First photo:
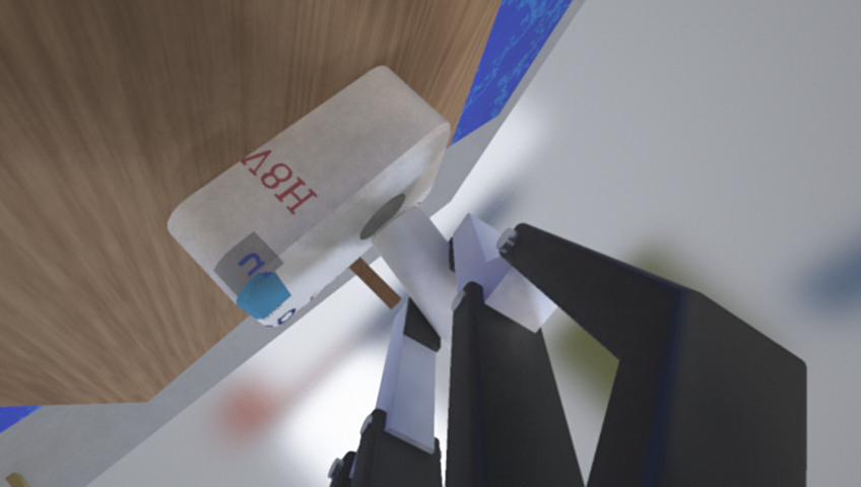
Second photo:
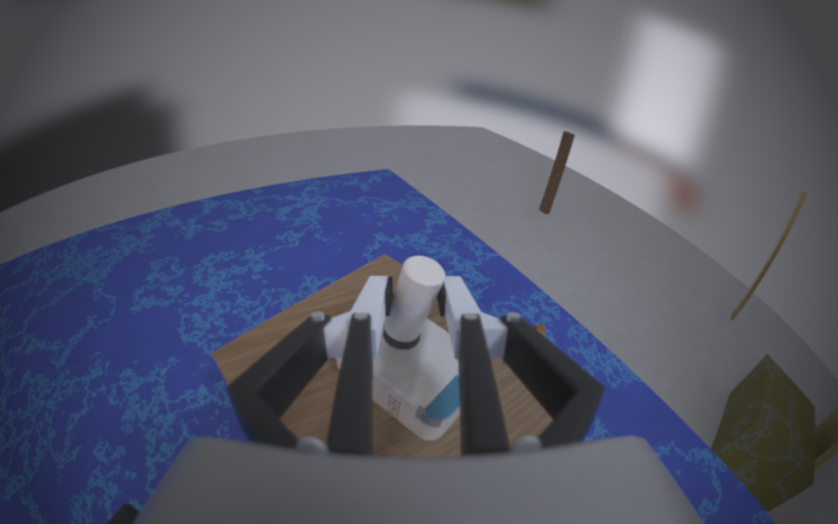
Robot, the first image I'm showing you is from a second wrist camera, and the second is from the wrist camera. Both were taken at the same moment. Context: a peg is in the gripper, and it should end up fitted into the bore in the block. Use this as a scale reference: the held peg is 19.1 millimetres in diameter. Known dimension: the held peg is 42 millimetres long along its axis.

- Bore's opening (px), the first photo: (383, 217)
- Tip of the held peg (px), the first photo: (394, 222)
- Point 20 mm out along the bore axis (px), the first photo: (429, 261)
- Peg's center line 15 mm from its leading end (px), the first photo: (423, 261)
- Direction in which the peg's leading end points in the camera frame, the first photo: [-0.60, -0.79, 0.11]
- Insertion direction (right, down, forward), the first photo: [-0.71, -0.69, 0.13]
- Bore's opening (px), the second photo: (401, 335)
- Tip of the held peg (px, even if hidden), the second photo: (401, 328)
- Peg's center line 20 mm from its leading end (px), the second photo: (411, 302)
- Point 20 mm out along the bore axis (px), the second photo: (405, 308)
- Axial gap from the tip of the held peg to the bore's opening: 3.6 mm
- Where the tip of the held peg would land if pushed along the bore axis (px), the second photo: (400, 332)
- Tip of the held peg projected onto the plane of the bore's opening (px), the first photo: (386, 215)

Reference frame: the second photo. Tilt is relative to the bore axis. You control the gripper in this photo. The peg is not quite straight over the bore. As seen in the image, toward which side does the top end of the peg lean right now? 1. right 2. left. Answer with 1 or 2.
1

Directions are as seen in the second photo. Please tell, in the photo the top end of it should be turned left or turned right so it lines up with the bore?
left

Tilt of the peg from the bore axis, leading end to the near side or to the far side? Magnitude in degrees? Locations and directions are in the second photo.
1° to the far side

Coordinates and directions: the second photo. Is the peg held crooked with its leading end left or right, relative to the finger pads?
Left
